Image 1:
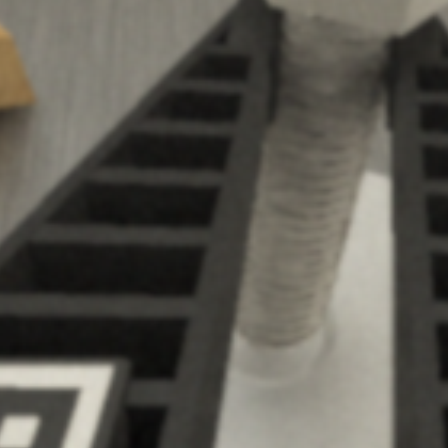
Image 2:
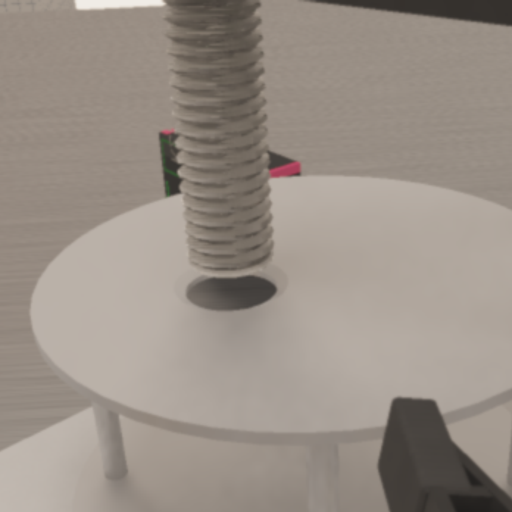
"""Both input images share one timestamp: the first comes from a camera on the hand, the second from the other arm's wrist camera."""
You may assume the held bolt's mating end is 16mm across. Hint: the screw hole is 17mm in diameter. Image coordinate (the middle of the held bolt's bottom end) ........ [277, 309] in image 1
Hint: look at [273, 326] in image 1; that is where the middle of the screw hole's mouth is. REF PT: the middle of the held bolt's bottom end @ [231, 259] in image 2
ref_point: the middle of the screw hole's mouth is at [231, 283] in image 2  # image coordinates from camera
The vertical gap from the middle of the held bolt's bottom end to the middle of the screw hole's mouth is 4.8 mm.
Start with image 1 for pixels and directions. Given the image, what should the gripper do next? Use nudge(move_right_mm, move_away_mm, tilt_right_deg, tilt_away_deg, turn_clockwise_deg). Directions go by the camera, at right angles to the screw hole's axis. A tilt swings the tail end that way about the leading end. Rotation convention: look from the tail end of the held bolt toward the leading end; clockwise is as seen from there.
nudge(0.0, 0.4, 0, 0, 0)
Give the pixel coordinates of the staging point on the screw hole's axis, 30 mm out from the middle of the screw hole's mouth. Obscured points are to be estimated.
[301, 201]
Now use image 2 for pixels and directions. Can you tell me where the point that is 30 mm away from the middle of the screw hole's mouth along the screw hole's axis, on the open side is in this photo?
[218, 122]
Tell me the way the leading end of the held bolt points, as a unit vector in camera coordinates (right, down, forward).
[0.04, 0.86, 0.51]
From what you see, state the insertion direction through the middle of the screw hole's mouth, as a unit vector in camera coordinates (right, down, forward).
[0.04, 0.86, 0.51]
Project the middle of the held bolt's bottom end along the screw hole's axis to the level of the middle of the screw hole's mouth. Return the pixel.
[233, 283]
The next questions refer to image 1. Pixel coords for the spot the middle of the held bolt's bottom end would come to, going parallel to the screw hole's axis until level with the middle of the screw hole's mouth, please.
[273, 327]
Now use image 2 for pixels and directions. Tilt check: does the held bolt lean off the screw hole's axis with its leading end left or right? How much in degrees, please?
0°
